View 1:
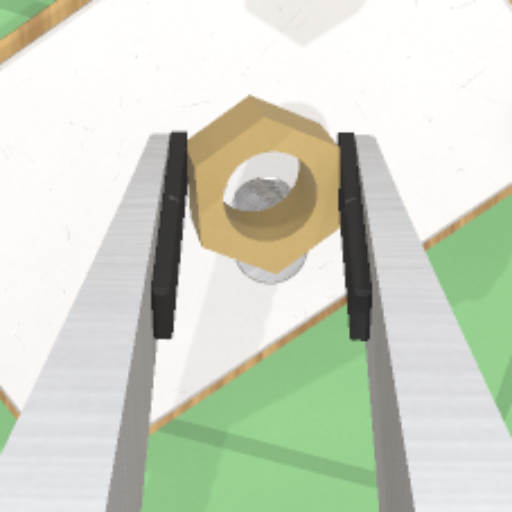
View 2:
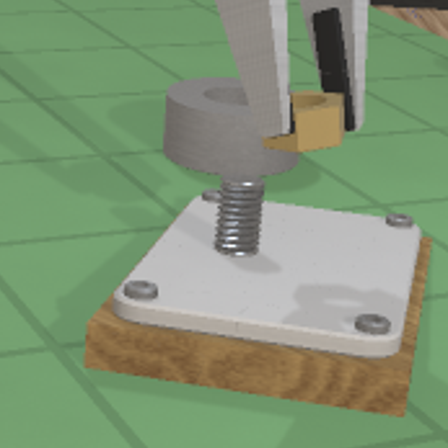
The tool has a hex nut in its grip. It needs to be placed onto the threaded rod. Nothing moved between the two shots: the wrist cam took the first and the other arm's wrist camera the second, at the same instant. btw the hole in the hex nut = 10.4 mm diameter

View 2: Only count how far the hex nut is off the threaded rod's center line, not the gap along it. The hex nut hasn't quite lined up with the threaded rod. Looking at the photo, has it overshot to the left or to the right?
It has overshot to the right.
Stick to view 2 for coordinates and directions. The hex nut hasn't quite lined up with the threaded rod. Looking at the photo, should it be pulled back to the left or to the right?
It should be pulled back to the left.
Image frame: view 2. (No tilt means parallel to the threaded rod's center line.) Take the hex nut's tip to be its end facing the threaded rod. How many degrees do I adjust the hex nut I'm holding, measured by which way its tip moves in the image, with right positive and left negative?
-10°
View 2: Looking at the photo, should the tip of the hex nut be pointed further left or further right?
It should be pointed further left.
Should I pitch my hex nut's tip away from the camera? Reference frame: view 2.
No.
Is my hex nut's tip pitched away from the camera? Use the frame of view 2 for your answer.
Yes.
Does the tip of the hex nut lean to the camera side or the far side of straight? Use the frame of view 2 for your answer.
It leans to the far side, by 4°.
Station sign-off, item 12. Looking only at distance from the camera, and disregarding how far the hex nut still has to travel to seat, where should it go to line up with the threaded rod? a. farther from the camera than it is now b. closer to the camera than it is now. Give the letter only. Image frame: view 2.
a
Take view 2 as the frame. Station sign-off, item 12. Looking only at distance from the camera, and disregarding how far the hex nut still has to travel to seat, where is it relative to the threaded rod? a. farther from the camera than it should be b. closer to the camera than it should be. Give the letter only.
b
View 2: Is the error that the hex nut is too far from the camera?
No
